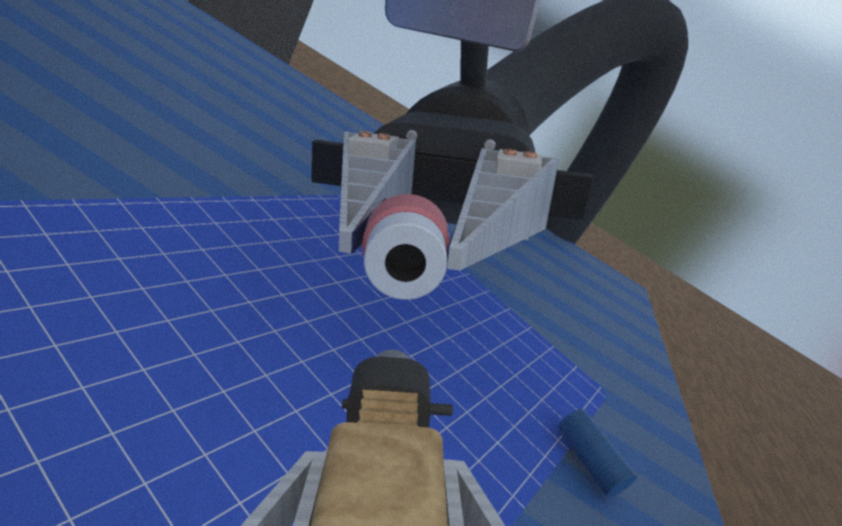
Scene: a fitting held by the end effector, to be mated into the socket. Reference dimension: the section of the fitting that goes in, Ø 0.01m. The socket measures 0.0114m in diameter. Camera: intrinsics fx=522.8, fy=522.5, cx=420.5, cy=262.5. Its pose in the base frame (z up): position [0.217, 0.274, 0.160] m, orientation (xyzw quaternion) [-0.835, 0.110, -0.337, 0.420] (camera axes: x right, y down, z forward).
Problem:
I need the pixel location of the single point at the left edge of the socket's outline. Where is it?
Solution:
[384, 261]
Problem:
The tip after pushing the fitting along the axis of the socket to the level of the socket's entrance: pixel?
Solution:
[396, 311]
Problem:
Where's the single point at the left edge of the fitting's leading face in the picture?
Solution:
[372, 365]
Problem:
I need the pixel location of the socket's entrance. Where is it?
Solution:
[405, 263]
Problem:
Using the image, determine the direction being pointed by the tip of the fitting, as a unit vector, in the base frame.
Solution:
[0.56, 0.83, -0.08]
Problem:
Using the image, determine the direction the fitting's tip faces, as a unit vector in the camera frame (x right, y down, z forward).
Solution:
[-0.01, -0.40, 0.92]
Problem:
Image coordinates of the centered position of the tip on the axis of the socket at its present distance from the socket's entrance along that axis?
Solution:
[402, 310]
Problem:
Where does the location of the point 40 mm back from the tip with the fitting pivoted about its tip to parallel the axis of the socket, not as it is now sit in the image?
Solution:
[381, 506]
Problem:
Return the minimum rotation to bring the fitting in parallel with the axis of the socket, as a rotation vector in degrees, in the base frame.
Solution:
[0, 0, 0]
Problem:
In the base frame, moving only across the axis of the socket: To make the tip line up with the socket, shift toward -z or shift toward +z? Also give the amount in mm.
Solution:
+z, 14.4 mm
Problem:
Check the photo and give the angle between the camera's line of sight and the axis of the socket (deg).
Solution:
23°
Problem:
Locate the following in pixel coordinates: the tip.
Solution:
[392, 366]
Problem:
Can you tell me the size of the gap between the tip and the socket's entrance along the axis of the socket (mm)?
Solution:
26.9 mm
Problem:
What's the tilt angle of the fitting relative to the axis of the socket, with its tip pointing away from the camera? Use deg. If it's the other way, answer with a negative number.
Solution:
0
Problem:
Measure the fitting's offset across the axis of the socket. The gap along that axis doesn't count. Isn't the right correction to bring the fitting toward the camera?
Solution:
Yes
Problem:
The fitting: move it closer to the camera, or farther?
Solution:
Closer
